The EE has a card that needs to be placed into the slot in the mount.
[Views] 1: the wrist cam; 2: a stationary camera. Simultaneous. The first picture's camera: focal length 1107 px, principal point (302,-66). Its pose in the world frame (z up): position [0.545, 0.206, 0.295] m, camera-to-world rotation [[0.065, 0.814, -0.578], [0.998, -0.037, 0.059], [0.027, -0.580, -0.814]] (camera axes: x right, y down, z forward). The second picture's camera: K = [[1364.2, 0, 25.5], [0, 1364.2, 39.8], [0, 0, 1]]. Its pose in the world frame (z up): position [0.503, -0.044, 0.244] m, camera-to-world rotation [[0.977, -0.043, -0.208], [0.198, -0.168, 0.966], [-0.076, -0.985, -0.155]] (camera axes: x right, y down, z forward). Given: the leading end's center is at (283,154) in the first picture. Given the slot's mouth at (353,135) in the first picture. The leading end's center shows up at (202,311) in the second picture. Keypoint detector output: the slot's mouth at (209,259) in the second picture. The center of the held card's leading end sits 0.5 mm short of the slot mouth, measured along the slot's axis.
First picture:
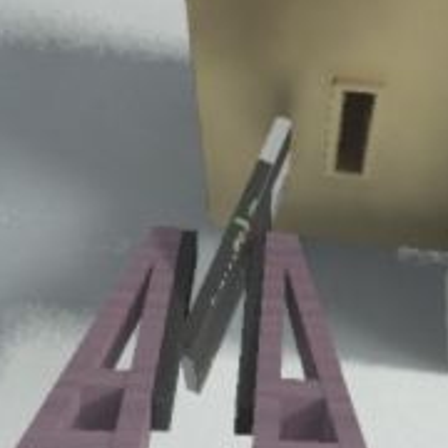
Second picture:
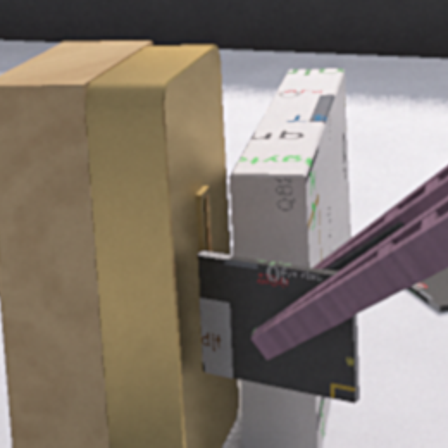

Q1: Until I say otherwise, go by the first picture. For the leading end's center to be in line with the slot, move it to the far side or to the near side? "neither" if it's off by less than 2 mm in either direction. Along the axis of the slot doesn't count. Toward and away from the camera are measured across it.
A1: Near side
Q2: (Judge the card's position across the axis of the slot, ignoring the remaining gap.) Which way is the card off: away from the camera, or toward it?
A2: away
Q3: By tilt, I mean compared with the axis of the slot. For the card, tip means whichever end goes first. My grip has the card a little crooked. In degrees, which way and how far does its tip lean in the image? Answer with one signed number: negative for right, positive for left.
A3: -16°
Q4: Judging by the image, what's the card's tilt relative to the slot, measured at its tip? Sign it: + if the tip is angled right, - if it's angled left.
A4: 16°
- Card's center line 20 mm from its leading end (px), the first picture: (226,283)
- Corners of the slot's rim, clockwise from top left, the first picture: (345,91), (374,94), (360,174), (335,172)
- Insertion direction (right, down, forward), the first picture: [0.10, -0.81, 0.58]
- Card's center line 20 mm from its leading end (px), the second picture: (295,328)
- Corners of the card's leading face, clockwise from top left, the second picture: (196,254), (202,251), (207,368), (202,371)
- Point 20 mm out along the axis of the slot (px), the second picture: (309,264)
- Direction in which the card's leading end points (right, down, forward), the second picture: [-0.80, -0.04, 0.60]
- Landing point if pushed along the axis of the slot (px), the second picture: (199,311)
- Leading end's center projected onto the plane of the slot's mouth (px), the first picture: (283,151)
